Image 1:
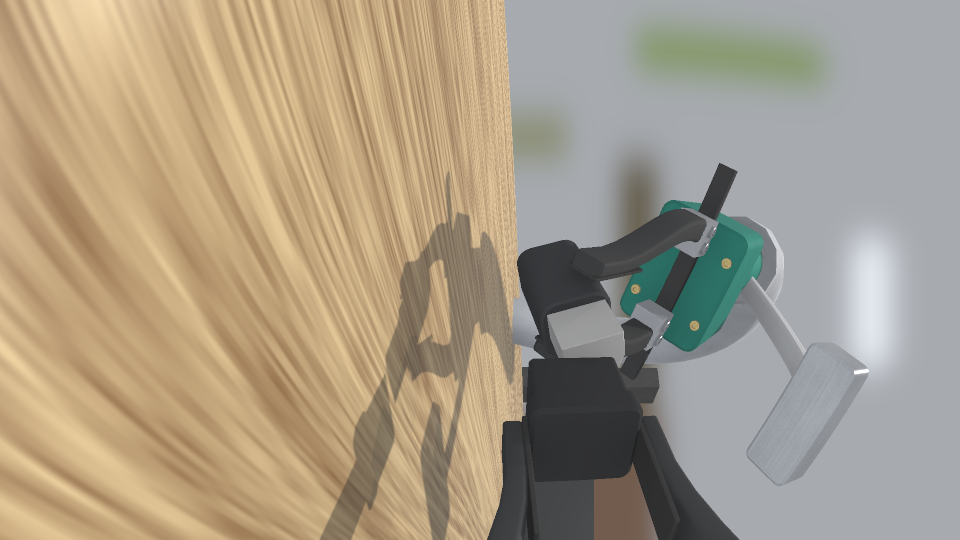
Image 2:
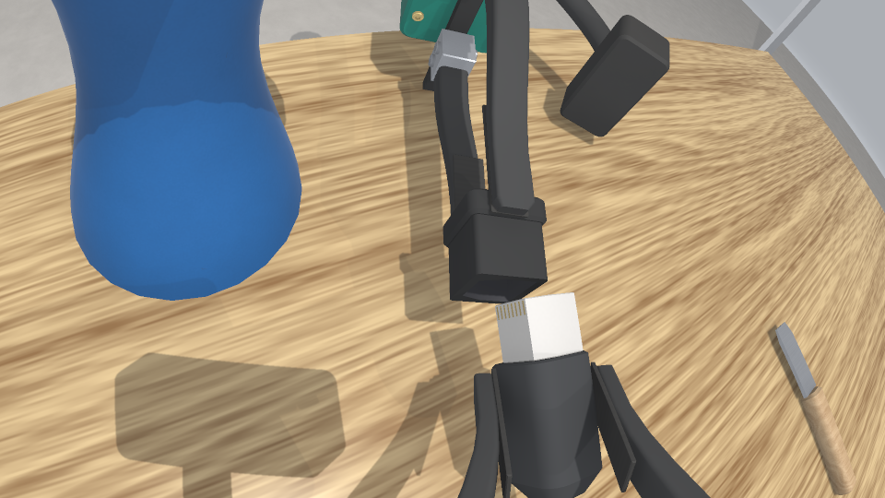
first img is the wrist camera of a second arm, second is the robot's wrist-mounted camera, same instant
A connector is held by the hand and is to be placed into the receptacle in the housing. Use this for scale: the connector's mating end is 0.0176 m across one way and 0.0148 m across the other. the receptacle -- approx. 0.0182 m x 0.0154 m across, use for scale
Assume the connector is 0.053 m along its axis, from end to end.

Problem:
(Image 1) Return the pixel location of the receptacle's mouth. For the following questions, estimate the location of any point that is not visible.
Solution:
(569, 389)

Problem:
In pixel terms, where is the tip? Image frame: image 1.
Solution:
(594, 360)

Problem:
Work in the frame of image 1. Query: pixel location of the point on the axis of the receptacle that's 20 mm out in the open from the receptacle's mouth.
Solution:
(559, 351)

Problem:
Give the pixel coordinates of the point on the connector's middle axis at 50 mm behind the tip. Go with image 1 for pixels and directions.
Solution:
(547, 265)

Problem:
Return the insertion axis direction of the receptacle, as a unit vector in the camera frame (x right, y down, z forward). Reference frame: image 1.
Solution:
[0.00, 0.38, -0.93]

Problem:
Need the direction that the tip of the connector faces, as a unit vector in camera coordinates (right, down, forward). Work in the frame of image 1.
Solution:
[0.16, 0.53, -0.84]

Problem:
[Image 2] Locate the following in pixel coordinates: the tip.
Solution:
(530, 299)

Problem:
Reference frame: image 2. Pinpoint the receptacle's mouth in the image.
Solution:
(496, 290)

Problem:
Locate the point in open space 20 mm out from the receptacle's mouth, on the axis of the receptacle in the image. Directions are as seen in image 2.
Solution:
(500, 363)

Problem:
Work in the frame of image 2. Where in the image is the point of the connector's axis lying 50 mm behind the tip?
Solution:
(555, 483)

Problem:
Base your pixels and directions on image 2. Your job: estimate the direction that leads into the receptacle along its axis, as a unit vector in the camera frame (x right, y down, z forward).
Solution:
[-0.02, -0.92, 0.39]

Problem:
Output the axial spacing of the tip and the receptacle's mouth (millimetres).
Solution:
4.4 mm

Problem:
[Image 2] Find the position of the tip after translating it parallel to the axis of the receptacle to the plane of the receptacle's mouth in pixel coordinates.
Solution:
(529, 284)

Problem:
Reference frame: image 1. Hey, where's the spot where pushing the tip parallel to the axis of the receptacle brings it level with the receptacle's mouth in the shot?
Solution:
(598, 369)

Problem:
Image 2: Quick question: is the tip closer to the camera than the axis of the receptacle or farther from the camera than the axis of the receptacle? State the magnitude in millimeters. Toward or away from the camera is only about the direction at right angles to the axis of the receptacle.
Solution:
closer, 3.5 mm

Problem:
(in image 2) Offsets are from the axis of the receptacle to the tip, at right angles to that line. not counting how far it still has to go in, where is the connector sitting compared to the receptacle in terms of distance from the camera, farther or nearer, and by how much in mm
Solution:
nearer, 3.5 mm

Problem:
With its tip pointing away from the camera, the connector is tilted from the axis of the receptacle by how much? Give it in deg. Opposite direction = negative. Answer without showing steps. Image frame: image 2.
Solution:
-13

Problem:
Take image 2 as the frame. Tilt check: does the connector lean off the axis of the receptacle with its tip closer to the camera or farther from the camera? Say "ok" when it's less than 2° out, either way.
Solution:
closer

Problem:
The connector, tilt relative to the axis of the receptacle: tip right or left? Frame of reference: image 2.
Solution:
left

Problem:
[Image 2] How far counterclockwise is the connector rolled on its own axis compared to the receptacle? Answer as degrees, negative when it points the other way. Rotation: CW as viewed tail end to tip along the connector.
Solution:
-12

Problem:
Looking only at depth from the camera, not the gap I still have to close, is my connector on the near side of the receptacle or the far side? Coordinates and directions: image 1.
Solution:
It's on the near side.

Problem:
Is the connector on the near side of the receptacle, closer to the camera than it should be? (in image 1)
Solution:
Yes
